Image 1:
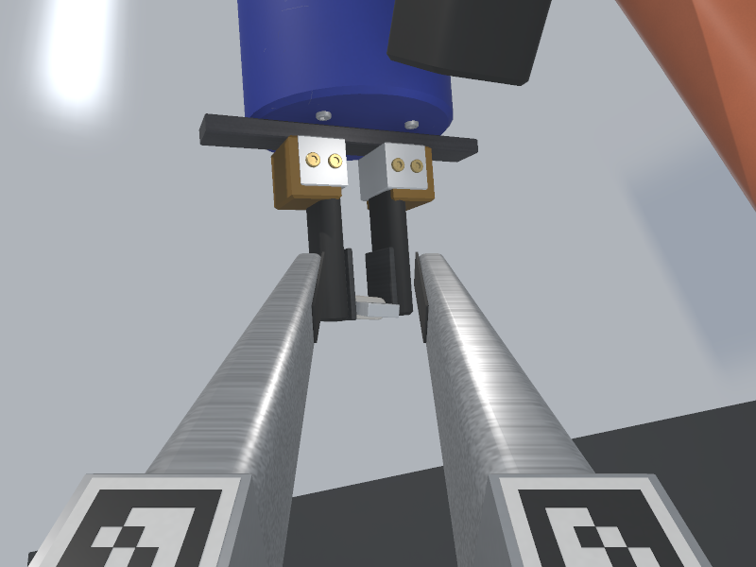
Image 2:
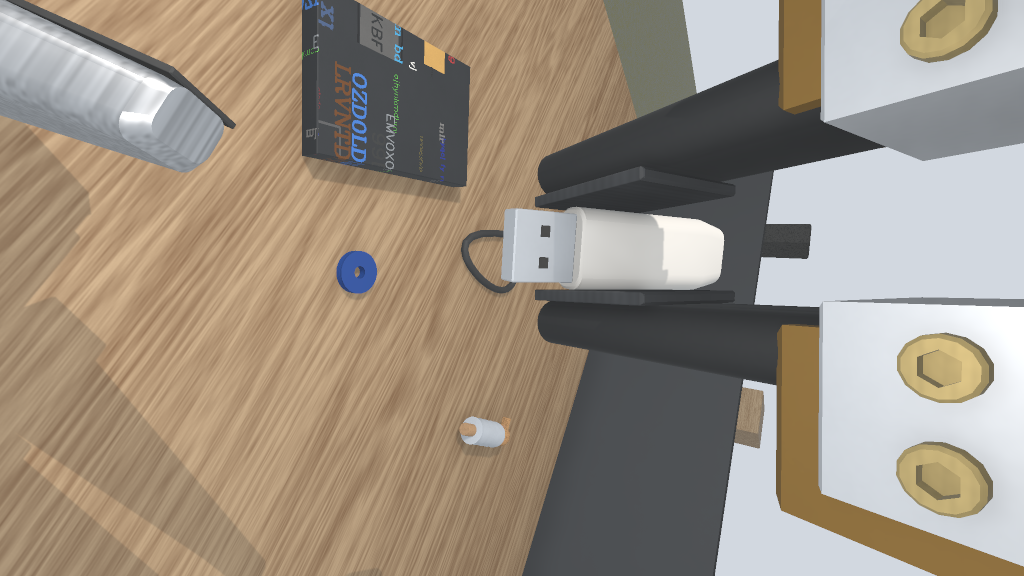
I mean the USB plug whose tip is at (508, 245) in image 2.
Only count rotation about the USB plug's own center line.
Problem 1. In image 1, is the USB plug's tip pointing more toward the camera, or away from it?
toward
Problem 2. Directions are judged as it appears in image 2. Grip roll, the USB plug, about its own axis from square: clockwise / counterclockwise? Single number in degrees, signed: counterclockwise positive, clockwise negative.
-6.4
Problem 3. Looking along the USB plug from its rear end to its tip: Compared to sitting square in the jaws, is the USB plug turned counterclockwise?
yes
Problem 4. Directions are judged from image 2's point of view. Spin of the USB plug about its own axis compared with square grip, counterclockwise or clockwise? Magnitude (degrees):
clockwise, 6.4°
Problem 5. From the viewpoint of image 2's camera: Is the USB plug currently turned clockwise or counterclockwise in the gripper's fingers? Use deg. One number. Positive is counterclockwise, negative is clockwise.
-6.4
